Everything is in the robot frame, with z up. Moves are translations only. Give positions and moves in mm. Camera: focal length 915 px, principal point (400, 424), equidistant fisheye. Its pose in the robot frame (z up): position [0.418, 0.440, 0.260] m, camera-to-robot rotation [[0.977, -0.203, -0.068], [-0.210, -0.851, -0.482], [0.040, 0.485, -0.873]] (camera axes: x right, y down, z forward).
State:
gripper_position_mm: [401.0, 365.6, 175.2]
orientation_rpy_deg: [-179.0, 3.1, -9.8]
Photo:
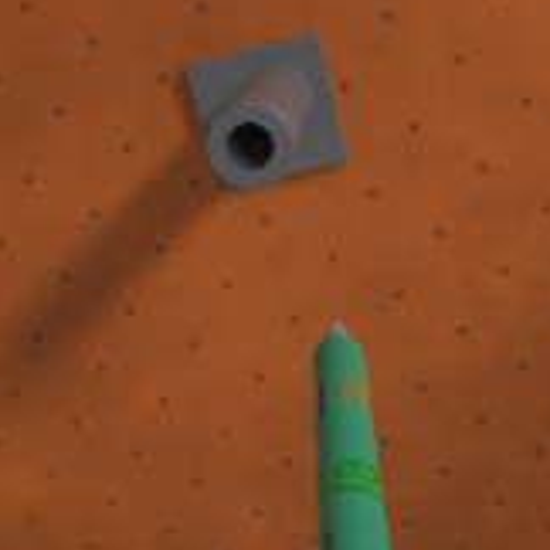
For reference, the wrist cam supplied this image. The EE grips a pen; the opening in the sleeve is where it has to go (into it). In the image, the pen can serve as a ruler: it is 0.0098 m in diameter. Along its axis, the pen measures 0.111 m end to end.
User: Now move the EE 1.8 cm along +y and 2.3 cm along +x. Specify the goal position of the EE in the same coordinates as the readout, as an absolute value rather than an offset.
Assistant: [424.0, 383.6, 175.2]
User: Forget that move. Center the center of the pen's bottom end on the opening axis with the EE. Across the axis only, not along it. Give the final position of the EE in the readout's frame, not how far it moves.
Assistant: [392.2, 404.7, 175.2]
